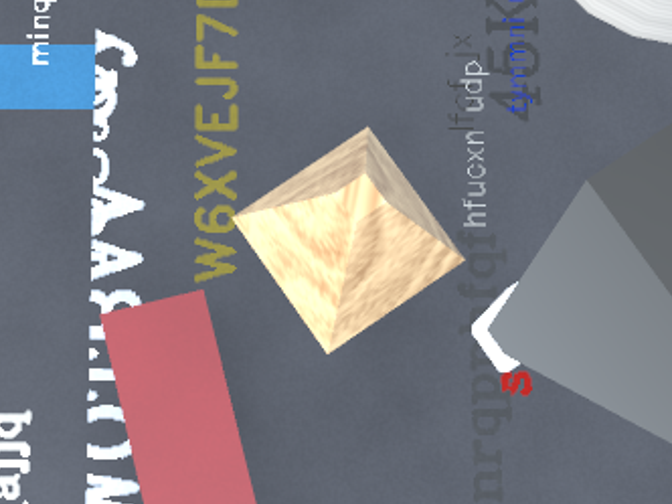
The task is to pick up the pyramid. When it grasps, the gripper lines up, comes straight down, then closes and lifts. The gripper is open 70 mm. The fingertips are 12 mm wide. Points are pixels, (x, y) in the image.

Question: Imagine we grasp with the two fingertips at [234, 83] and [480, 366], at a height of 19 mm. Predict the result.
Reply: It's held firmly, and lifts cleanly.
